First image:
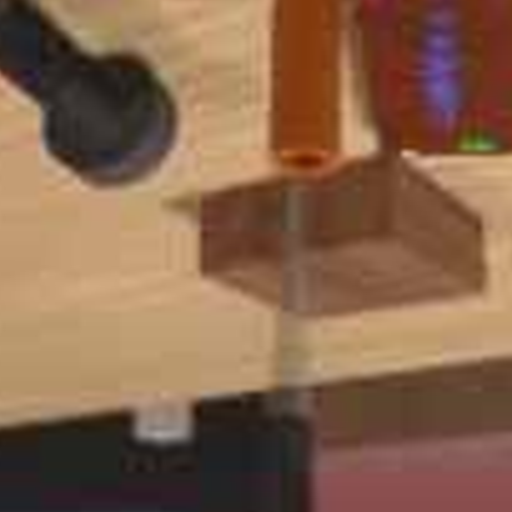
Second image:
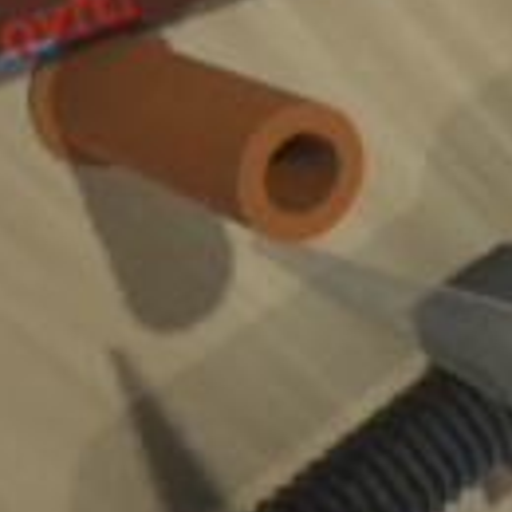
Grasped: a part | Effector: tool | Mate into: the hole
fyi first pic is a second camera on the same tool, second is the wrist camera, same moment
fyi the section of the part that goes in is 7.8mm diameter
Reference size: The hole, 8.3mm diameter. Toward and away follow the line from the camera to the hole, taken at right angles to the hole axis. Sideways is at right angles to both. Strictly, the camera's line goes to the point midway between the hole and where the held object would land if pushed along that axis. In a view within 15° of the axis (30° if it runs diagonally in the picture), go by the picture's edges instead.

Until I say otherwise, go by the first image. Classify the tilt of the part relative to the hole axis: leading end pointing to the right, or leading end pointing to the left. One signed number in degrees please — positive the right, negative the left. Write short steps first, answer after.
Leading end at (293, 184)
50 mm back along its center line: (289, 459)
If it were straight, that would be at (289, 457)
The difference has a component of 0.2 px to the right
At about 5.79 px/mm, that's 0.2 / 5.79 = 0.0 mm
Its back end leans asin(0.0 / 50) = 0° that way
=> 0
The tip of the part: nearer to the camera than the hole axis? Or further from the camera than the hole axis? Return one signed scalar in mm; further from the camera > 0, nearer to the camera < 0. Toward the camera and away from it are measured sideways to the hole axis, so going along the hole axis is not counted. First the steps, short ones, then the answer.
The first image: leading end at (293, 184), hole at (304, 162)
The second image: leading end at (257, 243), hole at (302, 172)
Let g be the gap along the axis, d the offset away from the first image's camera, and s the offset to the right in the first image
s ≈ -2.0 mm
In the first image it looks 4.2 mm out along the axis: 0.92 g + 0.39 d = 4.2
In the second image it looks 7.2 mm across the axis (down is positive): -0.57 d - 0.82 s = 7.2
Solving: g = 8.7 mm, d = -9.8 mm
=> -9.8
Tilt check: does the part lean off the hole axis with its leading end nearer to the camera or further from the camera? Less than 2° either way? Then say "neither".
Nearer
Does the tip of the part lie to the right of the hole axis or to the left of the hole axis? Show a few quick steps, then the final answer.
Leading end at (293, 184), hole at (304, 162)
Gap along the axis ≈ 8.5 mm
Pushed straight in, it lands at (294, 141)
Its miss has a component of 10.8 px to the left
Scale that way ≈ 5.32 px/mm
Offset = 10.8 / 5.32 = 2.0 mm
=> Left
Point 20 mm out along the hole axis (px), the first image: (303, 260)
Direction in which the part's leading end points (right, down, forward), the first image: [0.02, -0.99, 0.16]
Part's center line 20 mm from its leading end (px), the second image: (388, 299)
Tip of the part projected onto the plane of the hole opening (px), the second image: (212, 220)
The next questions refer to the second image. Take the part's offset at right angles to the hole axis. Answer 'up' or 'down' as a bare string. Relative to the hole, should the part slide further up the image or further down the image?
up
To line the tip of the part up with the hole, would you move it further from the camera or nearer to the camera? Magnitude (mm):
Further, 6.5 mm
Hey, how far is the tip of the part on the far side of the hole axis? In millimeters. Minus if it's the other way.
-6.5
